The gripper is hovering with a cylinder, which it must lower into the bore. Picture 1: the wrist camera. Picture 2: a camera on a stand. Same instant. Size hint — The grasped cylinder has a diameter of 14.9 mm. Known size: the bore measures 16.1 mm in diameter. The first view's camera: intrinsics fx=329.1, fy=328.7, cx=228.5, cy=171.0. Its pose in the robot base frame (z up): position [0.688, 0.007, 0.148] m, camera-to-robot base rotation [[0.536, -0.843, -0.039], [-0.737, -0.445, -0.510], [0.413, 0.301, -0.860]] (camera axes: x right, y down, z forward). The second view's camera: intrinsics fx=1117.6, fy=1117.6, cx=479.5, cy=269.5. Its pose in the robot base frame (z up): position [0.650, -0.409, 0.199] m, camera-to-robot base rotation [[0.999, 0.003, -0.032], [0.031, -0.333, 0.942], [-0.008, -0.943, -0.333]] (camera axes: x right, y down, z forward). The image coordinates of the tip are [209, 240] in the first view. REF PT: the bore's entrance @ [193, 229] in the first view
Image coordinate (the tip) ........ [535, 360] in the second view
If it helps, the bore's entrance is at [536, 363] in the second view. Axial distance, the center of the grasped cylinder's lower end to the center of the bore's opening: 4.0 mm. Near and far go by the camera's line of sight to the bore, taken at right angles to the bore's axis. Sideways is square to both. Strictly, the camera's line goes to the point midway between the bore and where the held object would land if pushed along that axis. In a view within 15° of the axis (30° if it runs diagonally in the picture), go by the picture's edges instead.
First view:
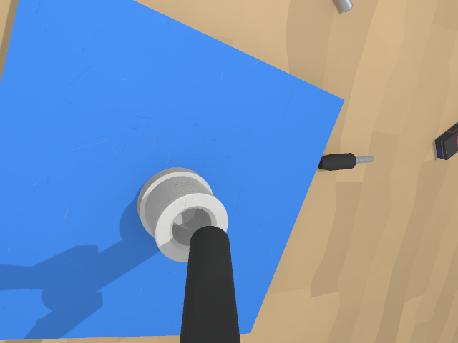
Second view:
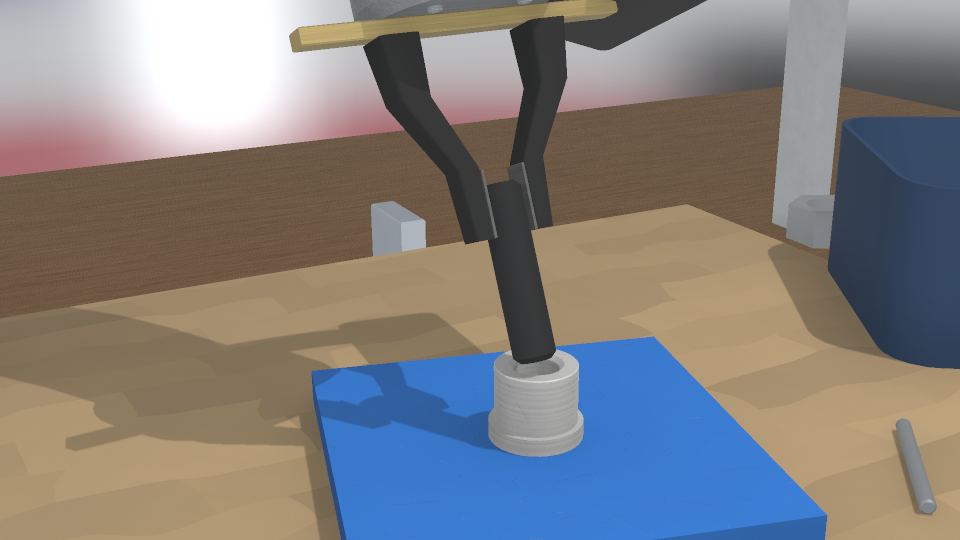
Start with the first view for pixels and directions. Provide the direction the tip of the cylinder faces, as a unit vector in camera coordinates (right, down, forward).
[-0.06, -0.33, 0.94]

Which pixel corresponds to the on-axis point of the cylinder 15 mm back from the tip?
[209, 263]

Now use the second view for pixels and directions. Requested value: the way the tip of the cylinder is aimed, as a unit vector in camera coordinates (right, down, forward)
[0.21, 0.98, 0.03]

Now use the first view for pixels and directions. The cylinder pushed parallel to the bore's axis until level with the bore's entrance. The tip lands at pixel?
[206, 235]

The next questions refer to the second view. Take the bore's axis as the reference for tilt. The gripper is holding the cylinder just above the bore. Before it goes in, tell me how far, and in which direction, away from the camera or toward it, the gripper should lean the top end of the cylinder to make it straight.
17.2 degrees, toward the camera

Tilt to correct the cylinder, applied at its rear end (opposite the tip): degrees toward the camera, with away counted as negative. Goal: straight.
17.2°

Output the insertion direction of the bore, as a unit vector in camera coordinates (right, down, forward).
[0.01, 0.94, 0.33]

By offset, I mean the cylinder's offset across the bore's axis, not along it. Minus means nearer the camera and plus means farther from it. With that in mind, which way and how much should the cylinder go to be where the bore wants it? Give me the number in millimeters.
+6.4 mm

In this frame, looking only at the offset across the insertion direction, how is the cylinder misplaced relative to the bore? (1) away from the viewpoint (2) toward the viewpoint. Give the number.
2

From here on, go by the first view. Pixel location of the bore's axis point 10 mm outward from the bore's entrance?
[202, 241]

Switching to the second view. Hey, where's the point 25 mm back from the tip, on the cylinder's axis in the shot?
[520, 288]

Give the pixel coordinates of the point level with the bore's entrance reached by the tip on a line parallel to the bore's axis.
[535, 371]

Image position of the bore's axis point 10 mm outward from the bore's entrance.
[536, 336]

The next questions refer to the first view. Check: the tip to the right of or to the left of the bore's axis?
right

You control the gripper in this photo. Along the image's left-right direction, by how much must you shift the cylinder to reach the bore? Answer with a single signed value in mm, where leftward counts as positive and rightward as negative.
+2.4 mm

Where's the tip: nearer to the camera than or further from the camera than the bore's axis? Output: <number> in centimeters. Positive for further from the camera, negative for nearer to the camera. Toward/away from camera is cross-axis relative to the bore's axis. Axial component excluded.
0.59

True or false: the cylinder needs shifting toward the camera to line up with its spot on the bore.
True
